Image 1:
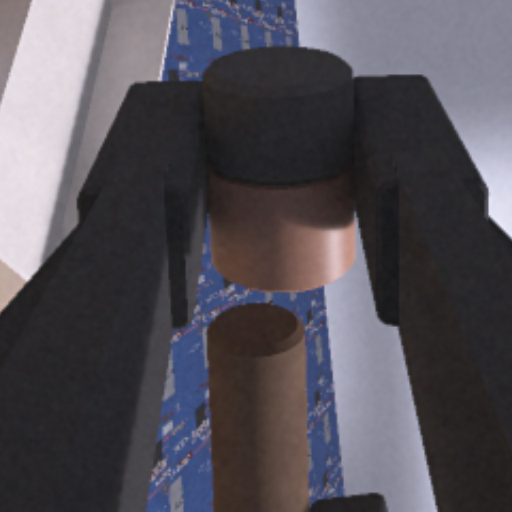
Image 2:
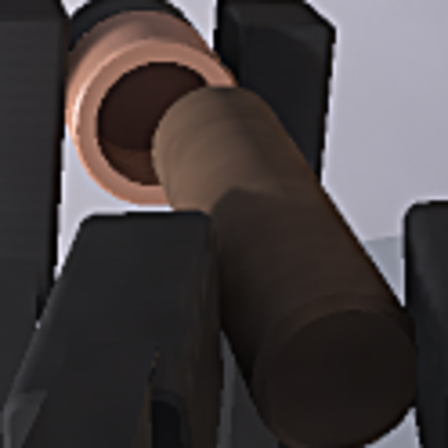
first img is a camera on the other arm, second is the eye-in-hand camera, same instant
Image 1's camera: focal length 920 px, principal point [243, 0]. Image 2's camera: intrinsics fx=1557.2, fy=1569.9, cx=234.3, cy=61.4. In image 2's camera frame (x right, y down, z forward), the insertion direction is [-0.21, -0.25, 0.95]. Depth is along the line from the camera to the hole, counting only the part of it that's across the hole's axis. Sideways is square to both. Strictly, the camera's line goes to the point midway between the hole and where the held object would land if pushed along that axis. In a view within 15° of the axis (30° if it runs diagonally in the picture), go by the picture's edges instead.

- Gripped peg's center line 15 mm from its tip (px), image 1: [259, 432]
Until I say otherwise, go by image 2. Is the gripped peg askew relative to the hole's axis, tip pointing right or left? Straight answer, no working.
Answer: Right
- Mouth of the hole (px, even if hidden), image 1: [283, 255]
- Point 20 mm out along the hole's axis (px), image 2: [196, 190]
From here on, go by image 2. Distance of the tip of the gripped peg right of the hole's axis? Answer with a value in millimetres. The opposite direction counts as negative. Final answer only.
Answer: 3.6
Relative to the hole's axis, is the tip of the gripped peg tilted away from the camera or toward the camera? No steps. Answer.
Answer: Toward
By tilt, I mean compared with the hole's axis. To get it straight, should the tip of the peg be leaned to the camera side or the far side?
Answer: Lean it 3° to the far side.
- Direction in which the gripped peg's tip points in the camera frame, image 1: [-0.03, -0.99, -0.17]
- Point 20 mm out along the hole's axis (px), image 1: [287, 399]
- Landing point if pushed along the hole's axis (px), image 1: [252, 252]
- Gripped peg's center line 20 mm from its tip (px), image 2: [262, 231]
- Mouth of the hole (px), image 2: [159, 124]
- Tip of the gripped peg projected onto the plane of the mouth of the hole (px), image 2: [196, 115]
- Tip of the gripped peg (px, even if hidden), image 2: [215, 144]
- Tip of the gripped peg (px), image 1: [255, 323]
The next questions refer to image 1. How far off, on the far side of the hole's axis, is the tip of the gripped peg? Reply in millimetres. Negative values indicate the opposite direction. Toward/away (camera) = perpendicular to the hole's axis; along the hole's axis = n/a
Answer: 1.1
